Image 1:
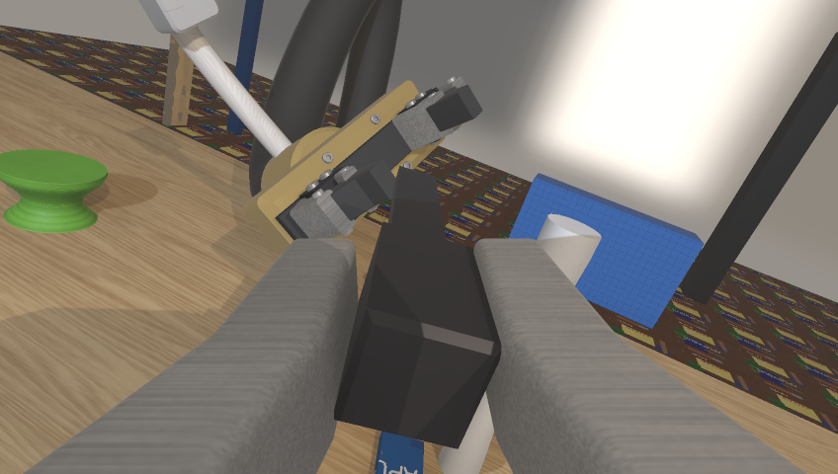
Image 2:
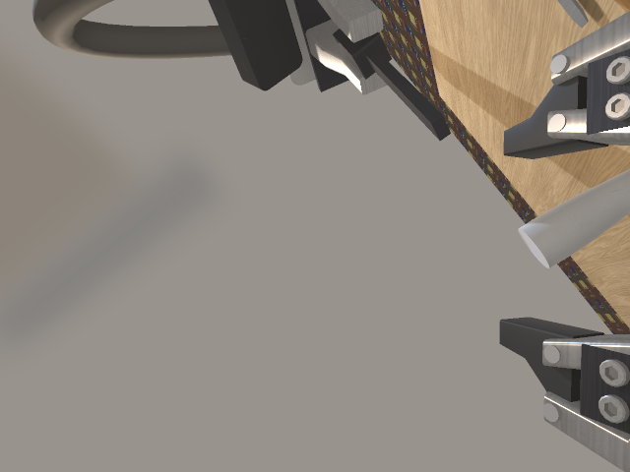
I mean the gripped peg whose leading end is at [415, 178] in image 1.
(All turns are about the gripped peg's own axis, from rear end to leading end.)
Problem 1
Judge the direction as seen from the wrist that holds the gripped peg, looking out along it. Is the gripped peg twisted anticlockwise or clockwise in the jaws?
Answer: Clockwise
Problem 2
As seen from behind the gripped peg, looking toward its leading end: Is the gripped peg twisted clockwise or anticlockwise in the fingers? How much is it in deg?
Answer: 17 degrees clockwise
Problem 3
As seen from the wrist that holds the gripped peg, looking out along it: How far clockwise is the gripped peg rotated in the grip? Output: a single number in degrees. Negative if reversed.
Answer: +17
